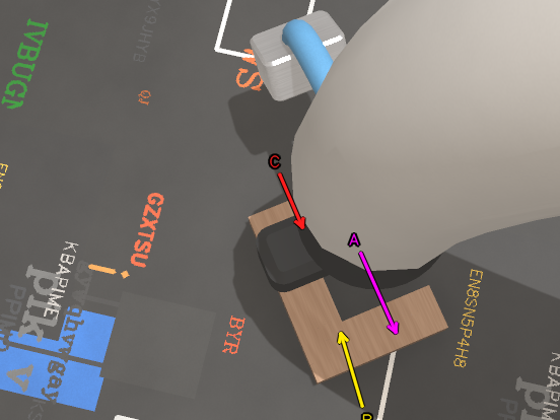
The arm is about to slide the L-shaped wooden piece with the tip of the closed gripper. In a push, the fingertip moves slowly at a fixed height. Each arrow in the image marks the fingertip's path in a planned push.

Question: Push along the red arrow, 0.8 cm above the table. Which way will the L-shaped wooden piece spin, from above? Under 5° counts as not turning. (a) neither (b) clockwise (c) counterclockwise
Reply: a
